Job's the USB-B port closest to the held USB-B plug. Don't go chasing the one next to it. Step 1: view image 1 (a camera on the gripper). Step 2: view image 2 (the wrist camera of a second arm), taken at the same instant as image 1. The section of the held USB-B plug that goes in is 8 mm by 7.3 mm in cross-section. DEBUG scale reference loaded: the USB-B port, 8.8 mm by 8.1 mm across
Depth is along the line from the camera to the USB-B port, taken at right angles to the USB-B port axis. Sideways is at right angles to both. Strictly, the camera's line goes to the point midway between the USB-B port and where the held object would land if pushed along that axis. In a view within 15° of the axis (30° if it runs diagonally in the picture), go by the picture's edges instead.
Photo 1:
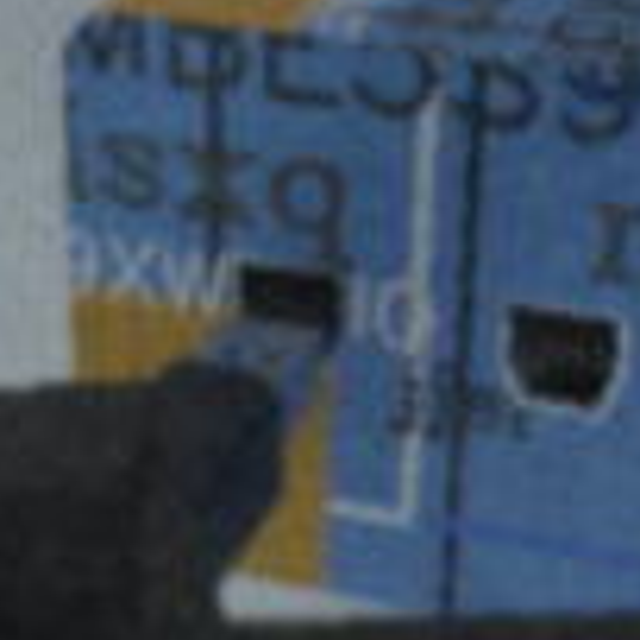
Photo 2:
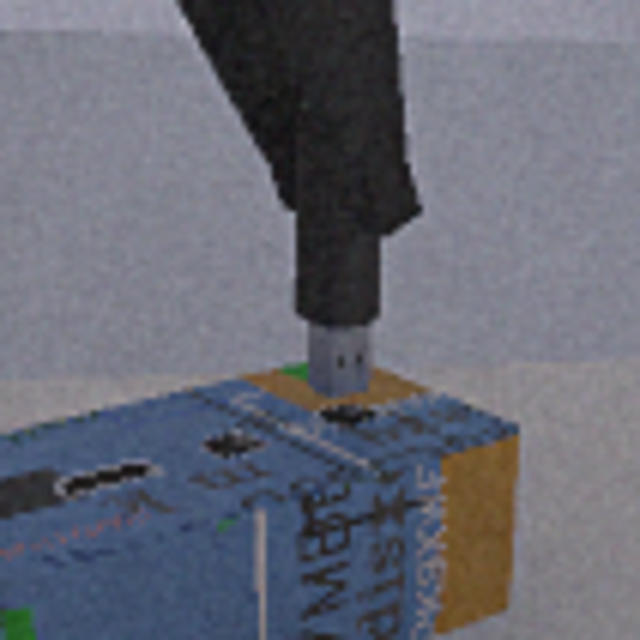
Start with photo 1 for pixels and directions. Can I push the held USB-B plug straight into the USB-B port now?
Not yet. Move the held USB-B plug 1.7 mm left and 2.1 mm to the near side. Then slide it straight in.
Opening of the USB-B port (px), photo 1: (287, 313)
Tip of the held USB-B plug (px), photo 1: (275, 364)
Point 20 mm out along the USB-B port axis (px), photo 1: (197, 429)
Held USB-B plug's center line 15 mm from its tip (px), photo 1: (206, 453)
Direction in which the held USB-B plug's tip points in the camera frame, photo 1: [0.39, -0.50, 0.77]
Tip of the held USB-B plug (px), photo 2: (335, 389)
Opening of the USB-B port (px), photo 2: (347, 414)
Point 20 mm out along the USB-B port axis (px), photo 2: (348, 294)
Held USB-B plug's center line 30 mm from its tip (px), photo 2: (338, 204)
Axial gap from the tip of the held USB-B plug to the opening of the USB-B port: 3.6 mm
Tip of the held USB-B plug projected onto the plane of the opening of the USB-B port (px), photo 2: (335, 410)
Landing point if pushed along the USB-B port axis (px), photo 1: (289, 344)

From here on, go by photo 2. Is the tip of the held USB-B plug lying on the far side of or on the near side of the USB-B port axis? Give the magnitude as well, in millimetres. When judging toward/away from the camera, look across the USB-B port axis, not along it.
Far side, 2.0 mm
